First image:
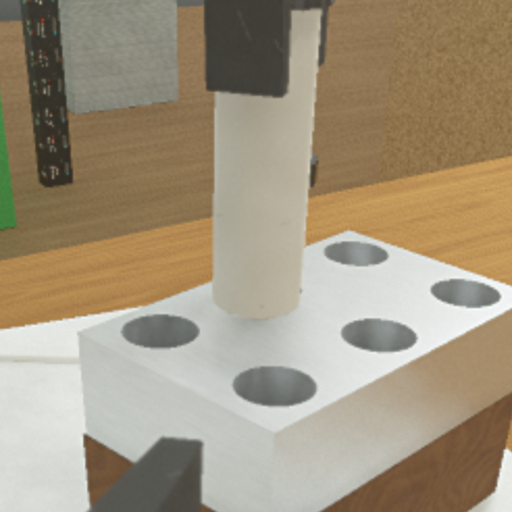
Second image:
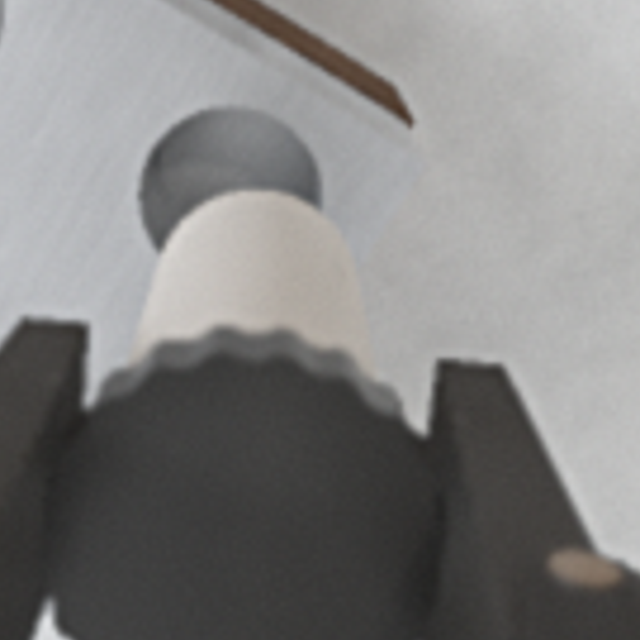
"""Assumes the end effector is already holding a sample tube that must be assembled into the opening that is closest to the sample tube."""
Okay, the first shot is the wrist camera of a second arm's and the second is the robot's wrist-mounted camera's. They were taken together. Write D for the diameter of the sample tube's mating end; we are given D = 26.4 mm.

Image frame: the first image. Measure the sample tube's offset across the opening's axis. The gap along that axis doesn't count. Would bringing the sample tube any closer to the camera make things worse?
Yes
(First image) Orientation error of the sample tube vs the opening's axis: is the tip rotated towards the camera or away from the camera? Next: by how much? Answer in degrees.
Away, 1°
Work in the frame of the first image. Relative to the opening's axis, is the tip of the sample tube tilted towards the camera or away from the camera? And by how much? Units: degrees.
Away, 1°
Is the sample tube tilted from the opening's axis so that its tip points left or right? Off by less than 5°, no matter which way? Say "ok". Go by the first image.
ok
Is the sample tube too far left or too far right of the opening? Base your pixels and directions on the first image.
left
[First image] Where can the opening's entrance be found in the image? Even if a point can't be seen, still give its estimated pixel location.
(274, 385)
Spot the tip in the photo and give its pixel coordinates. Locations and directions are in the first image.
(256, 301)
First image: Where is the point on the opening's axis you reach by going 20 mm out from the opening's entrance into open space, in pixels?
(277, 328)
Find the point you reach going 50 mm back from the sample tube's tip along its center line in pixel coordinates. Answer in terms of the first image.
(263, 126)
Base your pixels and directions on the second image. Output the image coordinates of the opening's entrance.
(230, 198)
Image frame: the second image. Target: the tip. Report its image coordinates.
(257, 288)
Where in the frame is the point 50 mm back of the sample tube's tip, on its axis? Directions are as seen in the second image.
(250, 405)
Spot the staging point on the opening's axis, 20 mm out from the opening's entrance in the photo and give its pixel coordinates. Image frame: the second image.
(225, 226)
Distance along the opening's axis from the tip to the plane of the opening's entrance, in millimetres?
29.8 mm
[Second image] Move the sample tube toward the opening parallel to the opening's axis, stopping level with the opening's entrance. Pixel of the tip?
(261, 239)
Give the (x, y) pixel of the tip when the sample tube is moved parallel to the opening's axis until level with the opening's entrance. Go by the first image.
(253, 390)
